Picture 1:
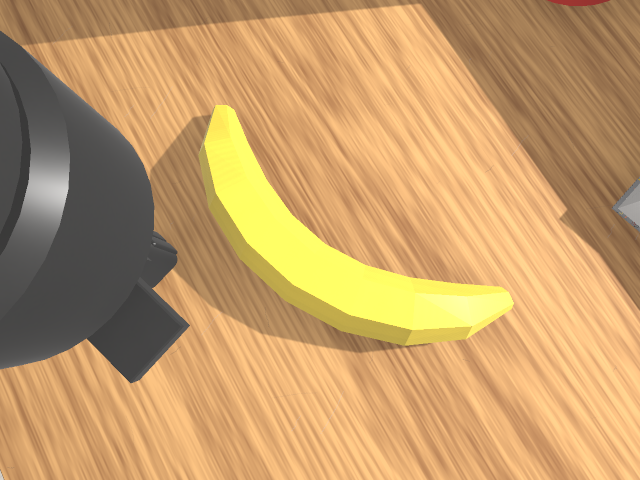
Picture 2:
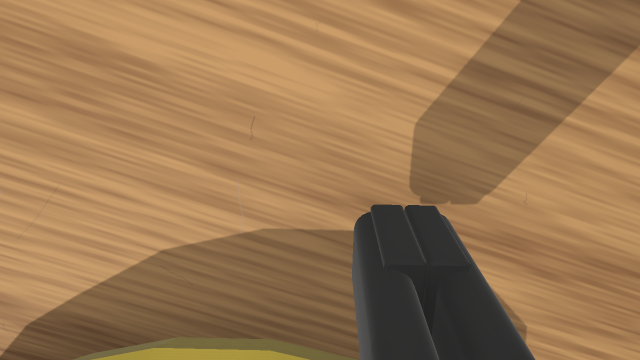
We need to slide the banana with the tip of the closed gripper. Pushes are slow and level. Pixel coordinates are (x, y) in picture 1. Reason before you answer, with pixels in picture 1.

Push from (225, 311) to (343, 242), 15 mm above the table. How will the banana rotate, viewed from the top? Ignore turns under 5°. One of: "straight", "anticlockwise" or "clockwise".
Center of mass: (318, 253)
Looking along the push, its line passes 2 mm right of the center of mass.
That leaves almost no lever to turn it.
Answer: straight
